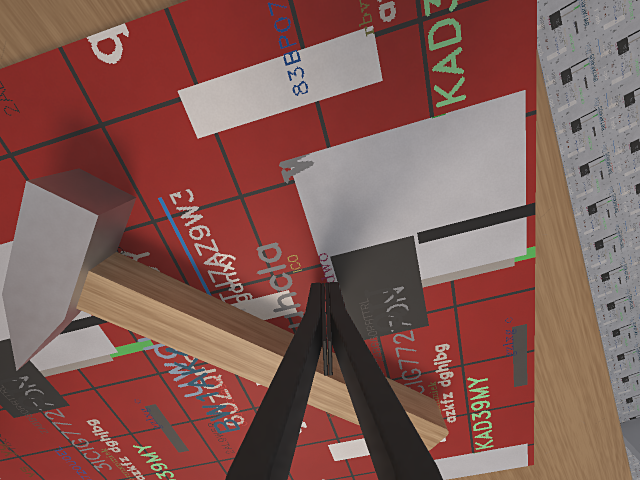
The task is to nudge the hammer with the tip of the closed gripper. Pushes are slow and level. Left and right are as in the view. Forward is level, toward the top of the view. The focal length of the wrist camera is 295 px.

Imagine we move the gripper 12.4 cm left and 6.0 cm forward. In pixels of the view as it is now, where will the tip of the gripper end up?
(18, 173)

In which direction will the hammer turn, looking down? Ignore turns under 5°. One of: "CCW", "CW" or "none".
CCW

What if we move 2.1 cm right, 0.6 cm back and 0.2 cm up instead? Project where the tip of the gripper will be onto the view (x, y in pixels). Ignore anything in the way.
(367, 310)

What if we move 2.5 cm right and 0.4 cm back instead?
(376, 304)

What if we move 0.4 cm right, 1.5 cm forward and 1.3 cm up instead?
(335, 285)
